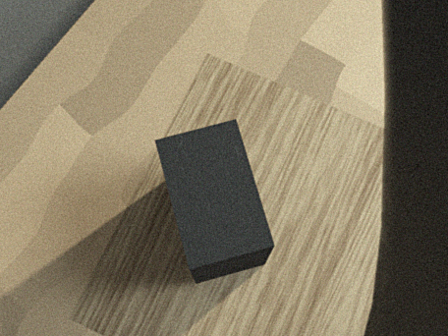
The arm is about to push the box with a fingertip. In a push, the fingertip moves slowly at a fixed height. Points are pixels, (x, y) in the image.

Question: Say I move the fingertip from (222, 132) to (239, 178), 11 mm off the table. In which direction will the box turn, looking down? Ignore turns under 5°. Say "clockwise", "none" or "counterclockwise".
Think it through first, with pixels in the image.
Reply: In the image, it goes mostly down.
The center of mass is at (214, 207). Projected to the push's height, it's at (215, 217).
The push's line passes right of the center of mass.
Pushing down, right of the center of mass, turns it clockwise.
Answer: clockwise
